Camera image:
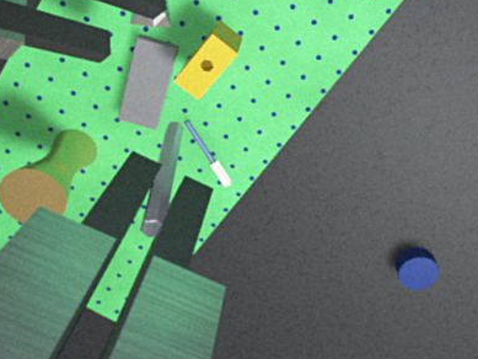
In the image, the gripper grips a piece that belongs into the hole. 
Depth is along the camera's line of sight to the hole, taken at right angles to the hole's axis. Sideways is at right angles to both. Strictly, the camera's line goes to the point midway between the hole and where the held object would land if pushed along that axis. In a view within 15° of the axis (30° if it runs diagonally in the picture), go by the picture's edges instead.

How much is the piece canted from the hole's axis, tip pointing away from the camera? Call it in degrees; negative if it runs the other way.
-1.3
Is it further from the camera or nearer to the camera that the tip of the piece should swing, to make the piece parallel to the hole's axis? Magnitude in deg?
1.3° further
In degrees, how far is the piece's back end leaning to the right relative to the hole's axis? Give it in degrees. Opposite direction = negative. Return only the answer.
7.0
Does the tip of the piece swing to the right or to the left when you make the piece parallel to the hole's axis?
Right
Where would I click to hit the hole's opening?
(206, 65)
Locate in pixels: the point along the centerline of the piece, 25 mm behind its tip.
(168, 157)
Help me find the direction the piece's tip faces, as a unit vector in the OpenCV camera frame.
[-0.10, -0.42, 0.90]
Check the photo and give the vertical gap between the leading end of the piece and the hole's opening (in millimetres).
87.8
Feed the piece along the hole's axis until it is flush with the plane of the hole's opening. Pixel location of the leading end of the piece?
(205, 68)
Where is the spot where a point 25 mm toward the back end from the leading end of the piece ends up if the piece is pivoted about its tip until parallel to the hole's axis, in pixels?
(162, 154)
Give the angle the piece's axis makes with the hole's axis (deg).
7.2
